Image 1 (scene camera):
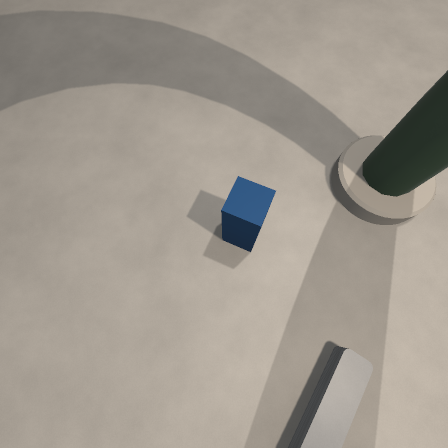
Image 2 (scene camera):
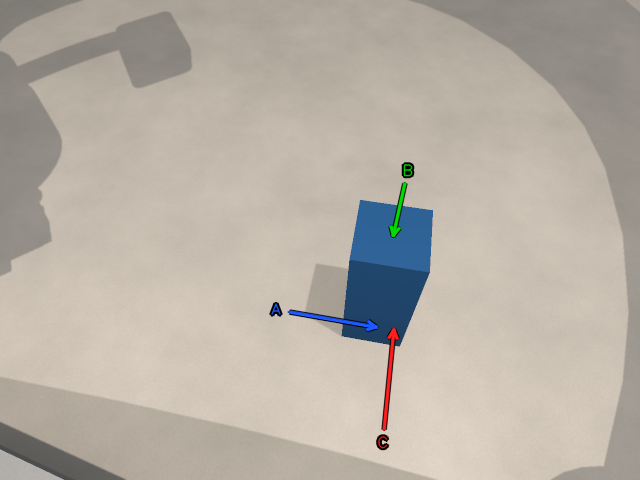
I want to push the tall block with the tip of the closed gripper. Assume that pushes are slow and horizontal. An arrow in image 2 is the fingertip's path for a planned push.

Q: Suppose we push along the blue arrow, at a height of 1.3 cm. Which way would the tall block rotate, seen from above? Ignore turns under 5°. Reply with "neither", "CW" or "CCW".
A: CCW
